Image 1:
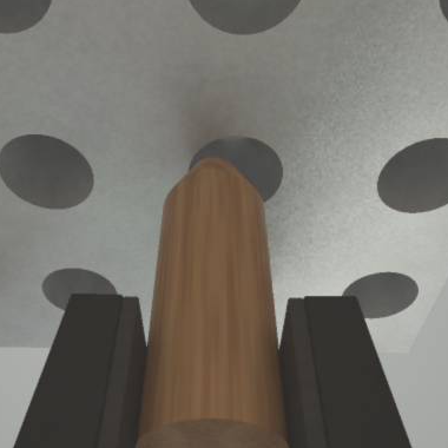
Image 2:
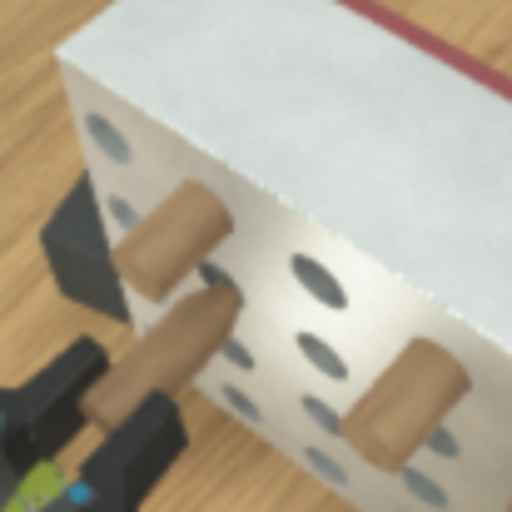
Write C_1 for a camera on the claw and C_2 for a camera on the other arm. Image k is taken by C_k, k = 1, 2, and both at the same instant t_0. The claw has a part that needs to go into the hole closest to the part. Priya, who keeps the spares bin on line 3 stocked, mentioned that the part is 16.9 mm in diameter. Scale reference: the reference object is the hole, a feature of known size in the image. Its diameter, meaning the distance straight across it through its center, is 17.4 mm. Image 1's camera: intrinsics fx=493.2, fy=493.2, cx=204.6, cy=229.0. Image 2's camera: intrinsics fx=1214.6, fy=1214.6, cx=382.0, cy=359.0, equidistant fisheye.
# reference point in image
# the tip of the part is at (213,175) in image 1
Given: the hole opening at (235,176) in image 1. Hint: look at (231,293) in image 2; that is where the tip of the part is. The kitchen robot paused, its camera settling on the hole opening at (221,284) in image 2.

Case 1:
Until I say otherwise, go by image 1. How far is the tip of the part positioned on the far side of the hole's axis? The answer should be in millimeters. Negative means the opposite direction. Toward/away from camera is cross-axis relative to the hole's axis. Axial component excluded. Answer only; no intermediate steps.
-0.5
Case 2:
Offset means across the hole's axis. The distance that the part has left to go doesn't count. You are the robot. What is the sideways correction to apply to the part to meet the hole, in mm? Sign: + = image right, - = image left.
+3.9 mm
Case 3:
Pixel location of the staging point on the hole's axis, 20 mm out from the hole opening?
(238,256)
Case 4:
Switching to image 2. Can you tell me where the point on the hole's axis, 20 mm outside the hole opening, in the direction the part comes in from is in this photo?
(169,335)
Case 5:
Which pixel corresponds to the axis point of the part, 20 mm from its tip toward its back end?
(180,344)
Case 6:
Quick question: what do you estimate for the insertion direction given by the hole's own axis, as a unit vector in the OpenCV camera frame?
[0.62, -0.68, 0.39]
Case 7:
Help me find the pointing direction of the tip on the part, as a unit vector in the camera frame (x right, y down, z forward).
[0.62, -0.68, 0.39]
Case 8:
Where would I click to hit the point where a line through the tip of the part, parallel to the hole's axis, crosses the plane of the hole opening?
(232,293)
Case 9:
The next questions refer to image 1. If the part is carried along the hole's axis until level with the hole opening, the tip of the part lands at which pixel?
(213,174)
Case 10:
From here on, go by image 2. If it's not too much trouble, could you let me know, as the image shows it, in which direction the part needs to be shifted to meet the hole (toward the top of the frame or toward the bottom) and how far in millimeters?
Toward the top of the frame, 3.6 mm
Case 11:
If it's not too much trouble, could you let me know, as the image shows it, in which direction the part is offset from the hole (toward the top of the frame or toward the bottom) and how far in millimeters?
Toward the bottom of the frame, 3.6 mm
